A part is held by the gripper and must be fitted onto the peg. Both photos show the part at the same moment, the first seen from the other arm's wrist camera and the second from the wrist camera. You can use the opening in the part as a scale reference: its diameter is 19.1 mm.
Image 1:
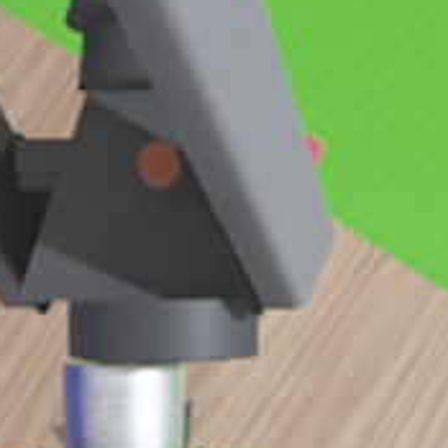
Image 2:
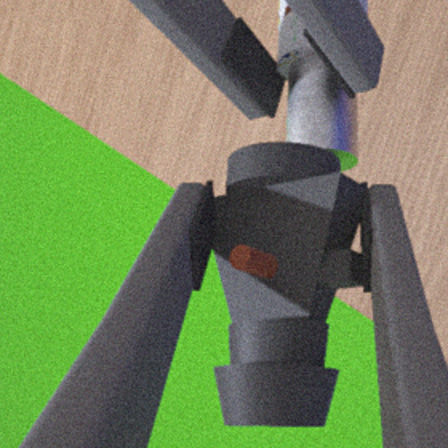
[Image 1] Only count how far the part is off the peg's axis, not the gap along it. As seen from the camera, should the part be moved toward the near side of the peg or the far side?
far
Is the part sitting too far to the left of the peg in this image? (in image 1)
No
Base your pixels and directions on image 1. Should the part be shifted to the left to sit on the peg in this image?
Yes
